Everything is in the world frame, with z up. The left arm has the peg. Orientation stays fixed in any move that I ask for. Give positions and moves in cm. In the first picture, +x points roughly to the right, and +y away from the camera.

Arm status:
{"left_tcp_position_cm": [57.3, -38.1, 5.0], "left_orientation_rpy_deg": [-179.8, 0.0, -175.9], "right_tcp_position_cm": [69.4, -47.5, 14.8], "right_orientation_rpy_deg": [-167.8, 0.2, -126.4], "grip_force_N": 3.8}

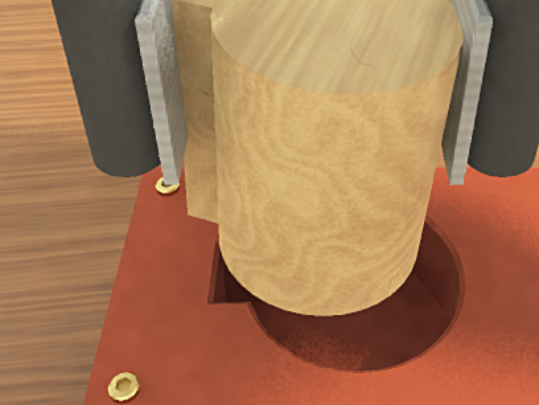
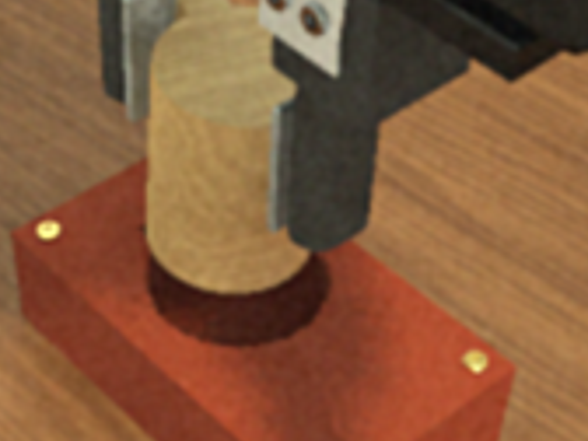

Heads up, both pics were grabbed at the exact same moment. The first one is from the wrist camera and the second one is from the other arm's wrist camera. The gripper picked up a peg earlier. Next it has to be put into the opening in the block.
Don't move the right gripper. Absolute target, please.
[69.4, -47.5, 14.8]
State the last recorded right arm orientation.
[-167.8, 0.2, -126.4]
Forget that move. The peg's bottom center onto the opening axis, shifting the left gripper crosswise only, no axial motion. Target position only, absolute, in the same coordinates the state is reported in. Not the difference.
[57.9, -38.3, 5.0]
